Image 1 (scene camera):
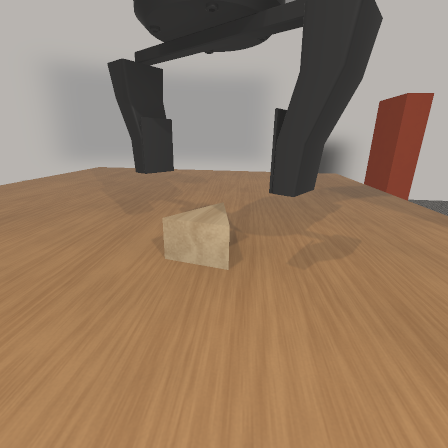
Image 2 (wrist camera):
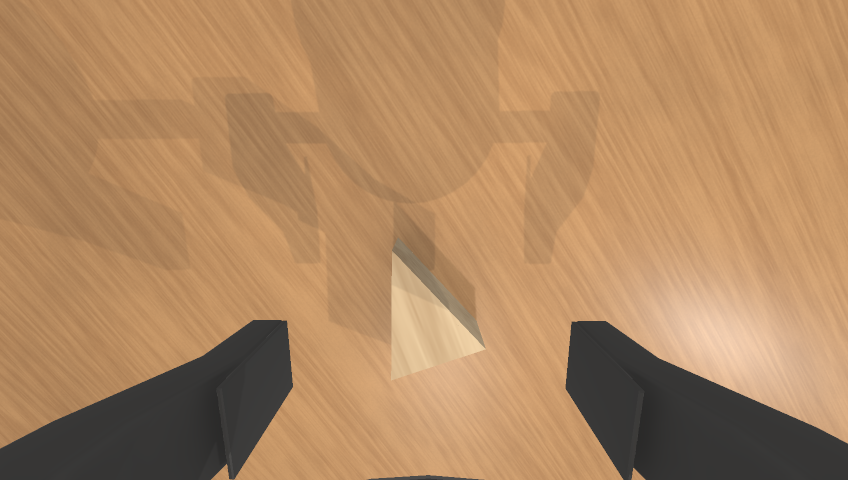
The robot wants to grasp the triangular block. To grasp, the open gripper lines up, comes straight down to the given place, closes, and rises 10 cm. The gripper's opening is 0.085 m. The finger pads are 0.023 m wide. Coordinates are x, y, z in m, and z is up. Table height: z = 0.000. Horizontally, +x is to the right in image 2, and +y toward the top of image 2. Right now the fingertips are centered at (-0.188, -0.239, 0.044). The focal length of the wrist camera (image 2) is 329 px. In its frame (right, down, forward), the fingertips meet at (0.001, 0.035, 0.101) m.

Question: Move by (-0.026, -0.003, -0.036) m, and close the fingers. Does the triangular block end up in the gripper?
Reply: No

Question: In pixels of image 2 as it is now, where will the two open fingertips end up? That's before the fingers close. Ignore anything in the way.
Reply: (266, 313) and (469, 314)
